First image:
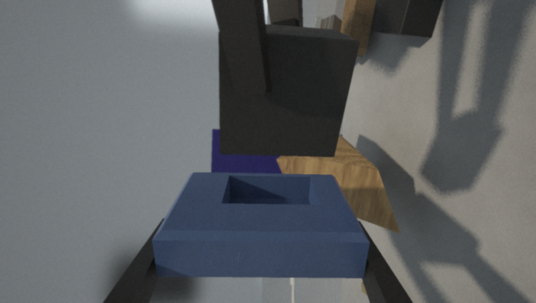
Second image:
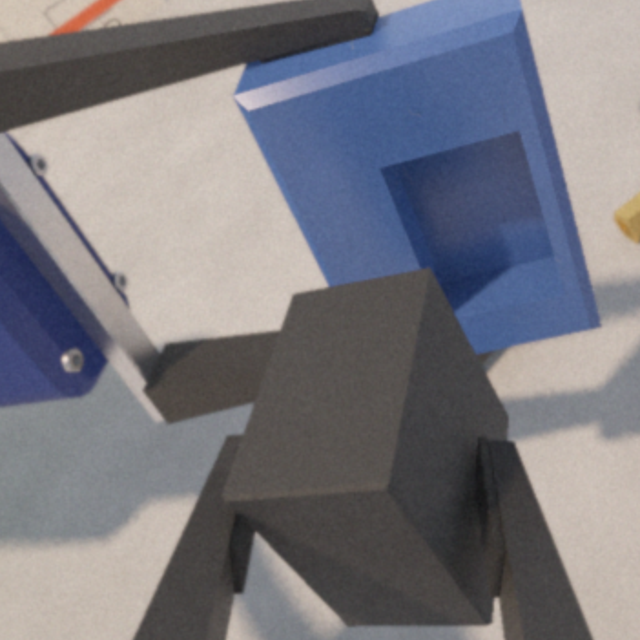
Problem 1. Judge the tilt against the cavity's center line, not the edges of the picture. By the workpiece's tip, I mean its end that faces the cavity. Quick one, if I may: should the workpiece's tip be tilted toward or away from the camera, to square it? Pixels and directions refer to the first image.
Toward
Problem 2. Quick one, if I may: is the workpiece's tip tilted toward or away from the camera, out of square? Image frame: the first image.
Away
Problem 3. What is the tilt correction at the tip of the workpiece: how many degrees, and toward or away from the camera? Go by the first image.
9° toward the camera
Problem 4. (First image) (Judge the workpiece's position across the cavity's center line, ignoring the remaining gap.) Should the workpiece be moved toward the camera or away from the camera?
away from the camera
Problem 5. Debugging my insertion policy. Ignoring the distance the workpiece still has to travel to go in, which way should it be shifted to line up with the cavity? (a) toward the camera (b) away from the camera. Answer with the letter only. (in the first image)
b
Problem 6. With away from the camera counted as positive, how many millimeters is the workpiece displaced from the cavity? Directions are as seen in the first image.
-12.3 mm
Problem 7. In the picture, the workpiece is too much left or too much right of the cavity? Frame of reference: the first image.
Too much right
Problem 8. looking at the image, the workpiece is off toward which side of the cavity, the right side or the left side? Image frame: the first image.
the right side
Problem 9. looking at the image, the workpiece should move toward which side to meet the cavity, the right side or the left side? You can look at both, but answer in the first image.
the left side
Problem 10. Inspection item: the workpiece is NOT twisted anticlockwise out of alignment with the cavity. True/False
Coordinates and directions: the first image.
False
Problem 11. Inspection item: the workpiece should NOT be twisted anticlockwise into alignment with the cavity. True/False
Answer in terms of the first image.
True
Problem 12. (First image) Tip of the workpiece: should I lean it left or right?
Right.
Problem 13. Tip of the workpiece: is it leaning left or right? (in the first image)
Left.
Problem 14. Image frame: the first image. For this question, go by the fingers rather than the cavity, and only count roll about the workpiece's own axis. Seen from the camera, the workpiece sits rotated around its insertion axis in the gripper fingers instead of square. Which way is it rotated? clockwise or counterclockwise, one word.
counterclockwise
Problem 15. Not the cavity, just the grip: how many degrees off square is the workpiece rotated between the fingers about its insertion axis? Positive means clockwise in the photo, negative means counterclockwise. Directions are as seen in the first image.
-26°
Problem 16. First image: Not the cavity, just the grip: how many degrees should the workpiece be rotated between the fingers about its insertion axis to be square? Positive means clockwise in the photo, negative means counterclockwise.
26°
